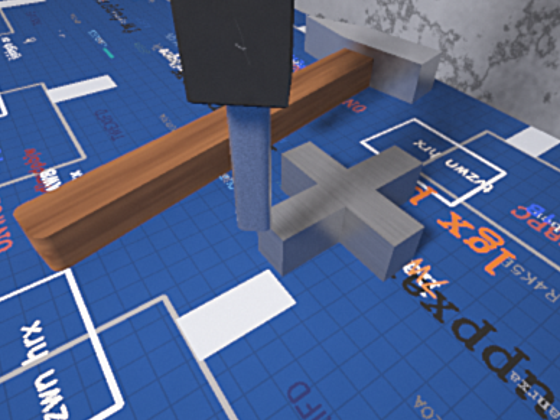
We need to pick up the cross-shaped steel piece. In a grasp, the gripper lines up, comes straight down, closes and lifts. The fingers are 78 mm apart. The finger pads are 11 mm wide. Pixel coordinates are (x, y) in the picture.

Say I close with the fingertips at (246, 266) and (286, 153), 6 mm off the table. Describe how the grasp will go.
A finger catches its edge, and pushes it aside.
